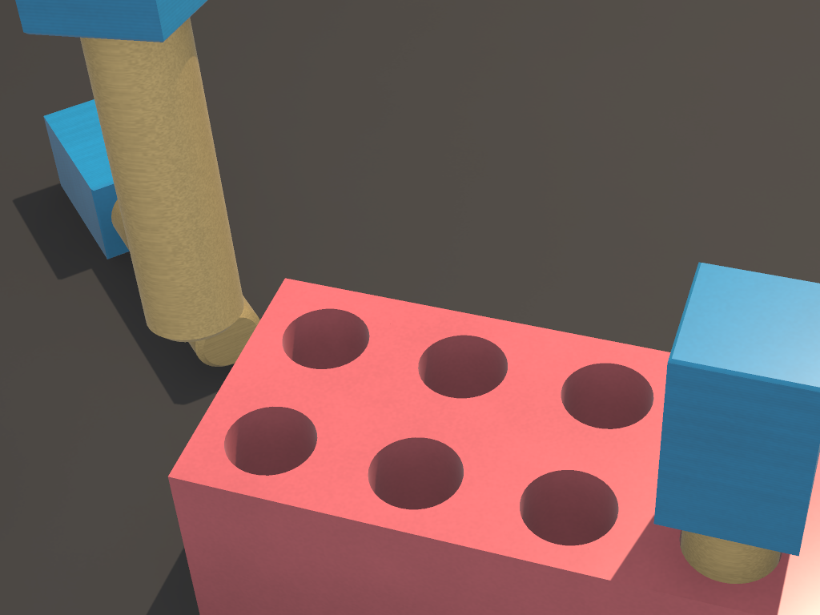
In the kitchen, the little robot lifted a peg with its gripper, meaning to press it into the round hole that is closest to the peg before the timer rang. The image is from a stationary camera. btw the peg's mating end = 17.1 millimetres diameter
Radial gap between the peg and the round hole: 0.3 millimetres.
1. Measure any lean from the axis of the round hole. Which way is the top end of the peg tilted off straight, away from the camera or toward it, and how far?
Away from the camera, 9 degrees

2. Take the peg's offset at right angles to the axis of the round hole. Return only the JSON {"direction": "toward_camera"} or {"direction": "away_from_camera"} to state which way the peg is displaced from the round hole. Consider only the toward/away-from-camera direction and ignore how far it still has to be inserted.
{"direction": "toward_camera"}

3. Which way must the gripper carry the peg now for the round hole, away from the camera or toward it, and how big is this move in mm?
Away from the camera, 1.1 mm.

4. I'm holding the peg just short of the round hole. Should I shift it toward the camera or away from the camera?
I should shift it away from the camera.

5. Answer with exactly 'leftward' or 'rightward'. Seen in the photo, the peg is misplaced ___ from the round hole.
leftward

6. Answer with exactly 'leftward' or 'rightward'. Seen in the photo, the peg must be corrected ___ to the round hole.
rightward

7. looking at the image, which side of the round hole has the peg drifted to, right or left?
left
